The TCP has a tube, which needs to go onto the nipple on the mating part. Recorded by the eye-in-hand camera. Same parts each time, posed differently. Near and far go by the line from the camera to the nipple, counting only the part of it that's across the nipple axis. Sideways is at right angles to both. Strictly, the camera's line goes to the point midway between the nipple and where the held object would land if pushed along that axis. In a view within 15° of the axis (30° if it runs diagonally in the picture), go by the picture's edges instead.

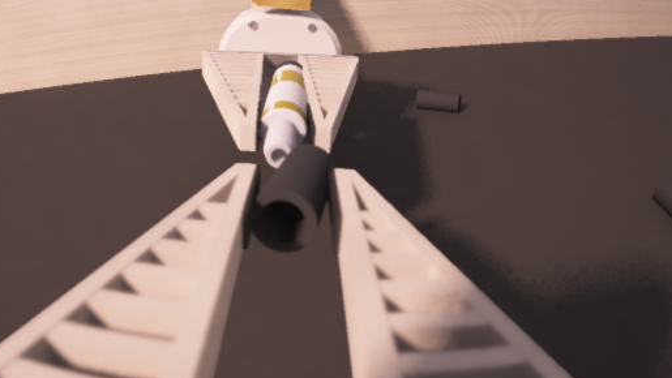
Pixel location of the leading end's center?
(309, 169)
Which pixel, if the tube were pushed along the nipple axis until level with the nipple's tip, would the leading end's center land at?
(309, 160)
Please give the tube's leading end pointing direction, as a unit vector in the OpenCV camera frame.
[0.18, -0.21, 0.96]

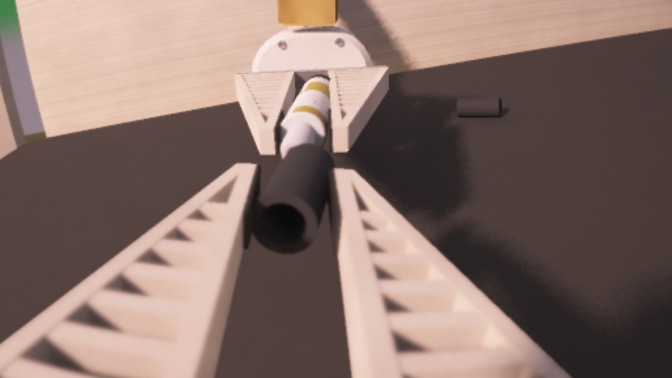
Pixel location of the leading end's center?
(308, 168)
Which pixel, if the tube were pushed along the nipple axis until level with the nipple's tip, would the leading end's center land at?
(311, 157)
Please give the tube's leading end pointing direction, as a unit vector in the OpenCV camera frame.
[0.17, -0.23, 0.96]

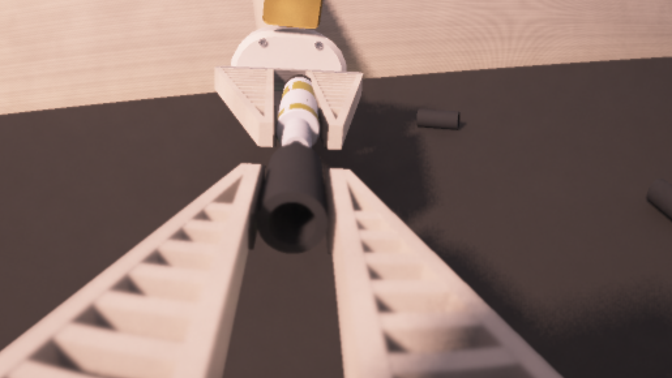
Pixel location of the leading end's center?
(295, 168)
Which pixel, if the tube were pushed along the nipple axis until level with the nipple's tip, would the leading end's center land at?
(296, 148)
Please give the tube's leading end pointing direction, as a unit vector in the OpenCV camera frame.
[0.00, -0.22, 0.97]

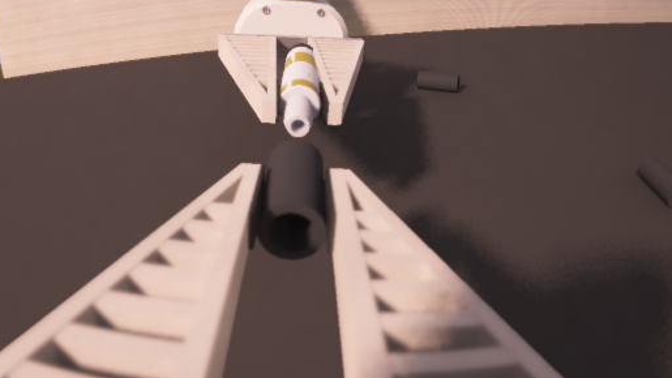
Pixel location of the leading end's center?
(296, 163)
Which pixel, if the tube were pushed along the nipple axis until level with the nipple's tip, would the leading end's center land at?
(298, 126)
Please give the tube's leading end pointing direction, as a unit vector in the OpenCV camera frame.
[0.02, -0.33, 0.94]

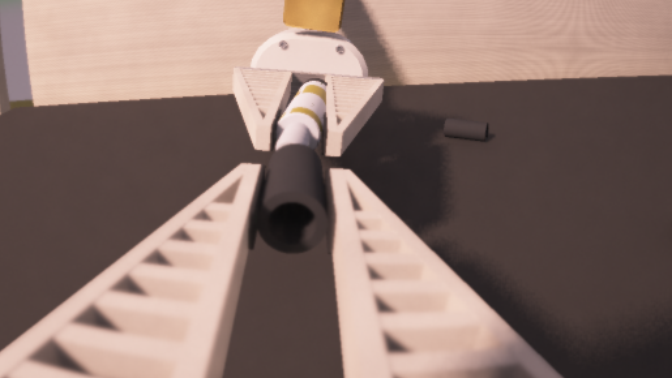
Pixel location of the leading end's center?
(295, 168)
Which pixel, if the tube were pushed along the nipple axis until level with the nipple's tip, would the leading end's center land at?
(300, 153)
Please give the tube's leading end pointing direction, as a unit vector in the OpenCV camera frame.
[0.00, -0.22, 0.97]

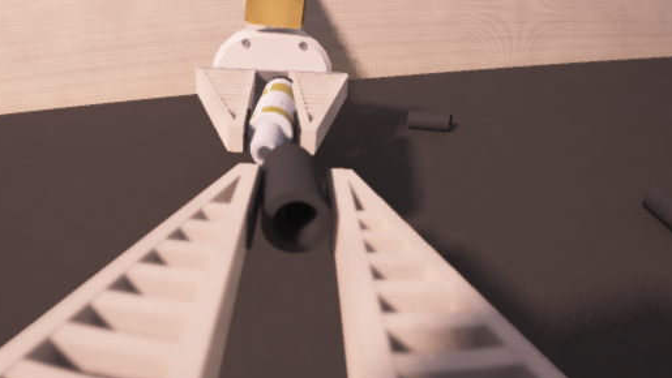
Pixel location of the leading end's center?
(288, 168)
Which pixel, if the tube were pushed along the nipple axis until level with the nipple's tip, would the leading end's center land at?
(289, 155)
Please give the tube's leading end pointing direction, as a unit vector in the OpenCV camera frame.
[-0.08, -0.22, 0.97]

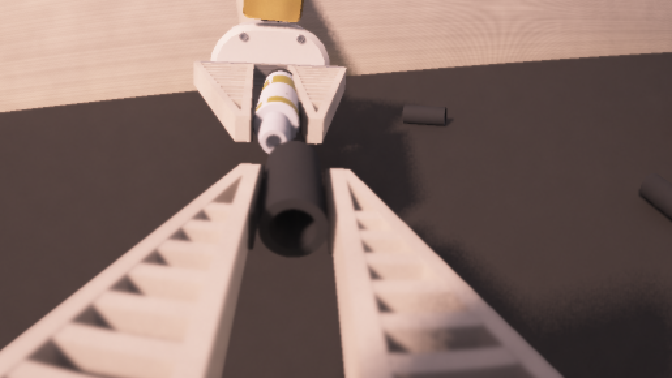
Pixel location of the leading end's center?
(293, 165)
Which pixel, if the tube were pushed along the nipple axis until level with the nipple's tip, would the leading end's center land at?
(293, 152)
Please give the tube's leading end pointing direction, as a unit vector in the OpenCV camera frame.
[-0.02, -0.29, 0.96]

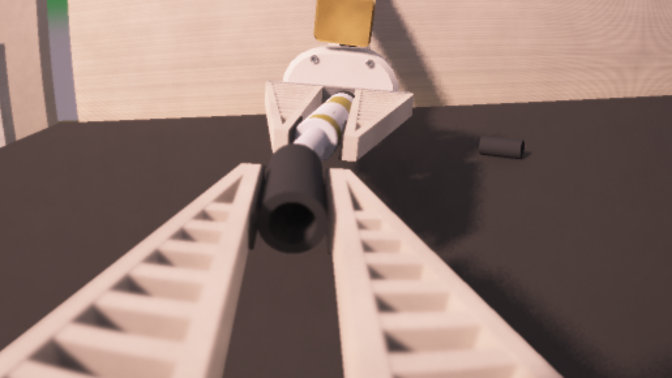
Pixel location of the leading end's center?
(295, 168)
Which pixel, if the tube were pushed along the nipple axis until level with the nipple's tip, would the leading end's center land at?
(307, 153)
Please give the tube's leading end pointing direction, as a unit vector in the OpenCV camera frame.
[0.00, -0.22, 0.97]
